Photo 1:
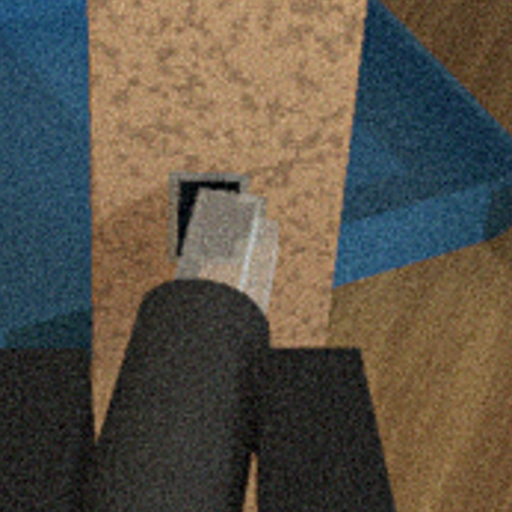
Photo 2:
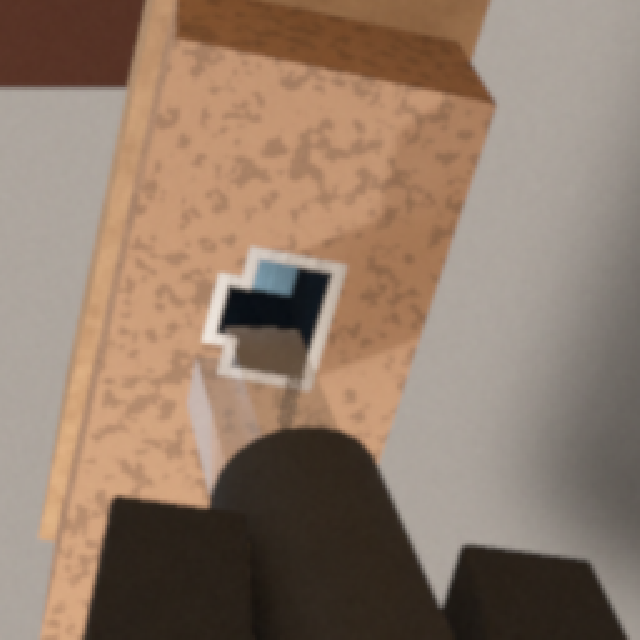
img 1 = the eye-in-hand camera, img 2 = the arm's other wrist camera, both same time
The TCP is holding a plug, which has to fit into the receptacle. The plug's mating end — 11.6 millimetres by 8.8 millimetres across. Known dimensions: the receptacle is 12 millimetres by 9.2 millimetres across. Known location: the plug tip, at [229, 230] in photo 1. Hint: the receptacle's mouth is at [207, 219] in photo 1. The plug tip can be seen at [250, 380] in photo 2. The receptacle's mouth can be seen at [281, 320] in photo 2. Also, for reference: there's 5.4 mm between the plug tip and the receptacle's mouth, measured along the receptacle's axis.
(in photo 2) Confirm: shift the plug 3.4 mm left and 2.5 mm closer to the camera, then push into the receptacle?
No. That move goes the wrong way. Tilt the plug's rear end 9° left and 4° closer to the camera, pivoting on its tip. Turn it 3° clockwise, as seen from its rear end. Move the plug 3.4 mm right and 2.5 mm closer to the camera. Then guide it straight in.
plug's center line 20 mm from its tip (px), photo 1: [195, 371]
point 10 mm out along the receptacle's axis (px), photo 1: [206, 283]
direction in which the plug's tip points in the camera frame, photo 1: [0.16, -0.48, 0.86]
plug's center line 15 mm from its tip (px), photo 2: [290, 501]
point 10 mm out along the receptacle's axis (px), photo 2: [289, 385]
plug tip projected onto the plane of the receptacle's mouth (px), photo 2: [247, 346]
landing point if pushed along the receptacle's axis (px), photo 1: [229, 197]
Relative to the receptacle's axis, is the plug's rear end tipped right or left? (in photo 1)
left
